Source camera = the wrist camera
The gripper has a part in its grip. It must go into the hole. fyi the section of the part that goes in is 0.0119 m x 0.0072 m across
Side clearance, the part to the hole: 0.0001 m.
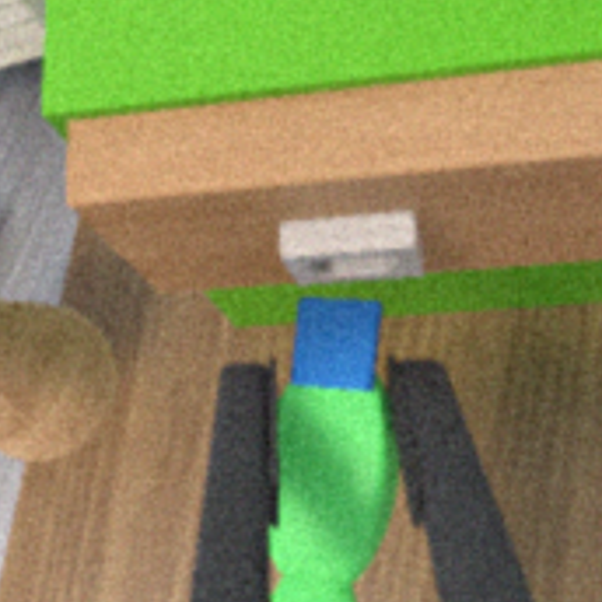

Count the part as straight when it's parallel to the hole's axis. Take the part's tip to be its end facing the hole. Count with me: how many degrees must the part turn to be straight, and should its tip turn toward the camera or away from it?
6 degrees, away from the camera.
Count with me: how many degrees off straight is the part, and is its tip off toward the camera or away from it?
6 degrees, toward the camera.
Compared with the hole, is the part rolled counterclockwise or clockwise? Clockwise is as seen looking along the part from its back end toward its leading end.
counterclockwise
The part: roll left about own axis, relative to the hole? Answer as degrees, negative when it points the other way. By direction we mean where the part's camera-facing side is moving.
9
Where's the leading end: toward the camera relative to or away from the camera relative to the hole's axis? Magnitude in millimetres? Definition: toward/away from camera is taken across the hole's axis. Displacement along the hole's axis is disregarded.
away, 2 mm
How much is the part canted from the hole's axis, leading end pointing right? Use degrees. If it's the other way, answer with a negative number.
8
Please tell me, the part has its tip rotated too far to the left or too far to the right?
Too far to the right.
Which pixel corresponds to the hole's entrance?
(354, 266)
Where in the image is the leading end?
(347, 304)
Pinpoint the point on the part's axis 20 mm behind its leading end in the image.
(331, 449)
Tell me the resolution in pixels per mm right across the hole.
7.4
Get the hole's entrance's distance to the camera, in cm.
17.3 cm
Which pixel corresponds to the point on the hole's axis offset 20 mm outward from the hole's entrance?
(359, 410)
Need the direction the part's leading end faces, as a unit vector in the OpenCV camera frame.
[0.12, -0.98, 0.15]
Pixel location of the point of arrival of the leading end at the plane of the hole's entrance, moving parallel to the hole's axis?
(345, 271)
